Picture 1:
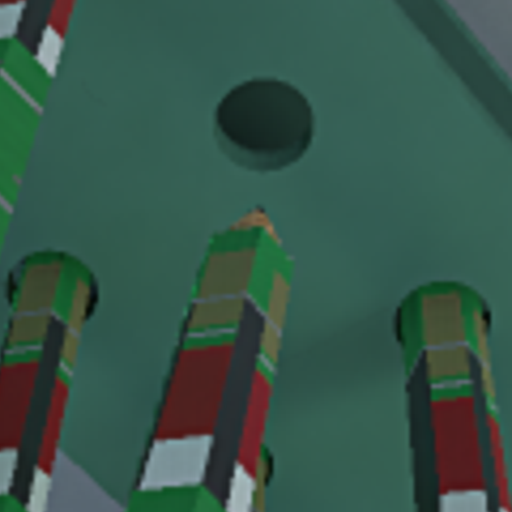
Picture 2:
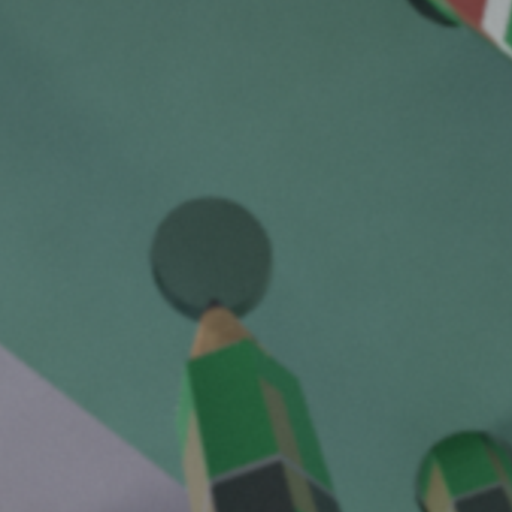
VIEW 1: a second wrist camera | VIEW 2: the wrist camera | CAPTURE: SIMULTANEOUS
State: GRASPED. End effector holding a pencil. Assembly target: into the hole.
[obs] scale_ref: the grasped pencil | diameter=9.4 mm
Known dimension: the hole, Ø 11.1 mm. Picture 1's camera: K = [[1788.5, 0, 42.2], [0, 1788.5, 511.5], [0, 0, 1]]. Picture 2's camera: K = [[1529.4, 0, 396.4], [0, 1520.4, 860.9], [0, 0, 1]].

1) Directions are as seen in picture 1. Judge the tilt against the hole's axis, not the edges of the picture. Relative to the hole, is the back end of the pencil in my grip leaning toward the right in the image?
No

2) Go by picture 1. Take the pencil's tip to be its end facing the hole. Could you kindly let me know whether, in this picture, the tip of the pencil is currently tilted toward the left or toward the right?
The tip is tilted toward the right.

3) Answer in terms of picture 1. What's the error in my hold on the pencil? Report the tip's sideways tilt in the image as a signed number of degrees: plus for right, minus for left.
3°

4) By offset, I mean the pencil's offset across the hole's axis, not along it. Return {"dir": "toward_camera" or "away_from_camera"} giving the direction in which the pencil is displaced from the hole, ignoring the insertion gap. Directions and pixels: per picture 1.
{"dir": "away_from_camera"}

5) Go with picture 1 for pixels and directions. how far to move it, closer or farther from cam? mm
closer, 1 mm

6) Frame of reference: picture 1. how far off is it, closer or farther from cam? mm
farther, 1 mm

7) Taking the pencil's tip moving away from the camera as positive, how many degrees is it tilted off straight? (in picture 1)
8°
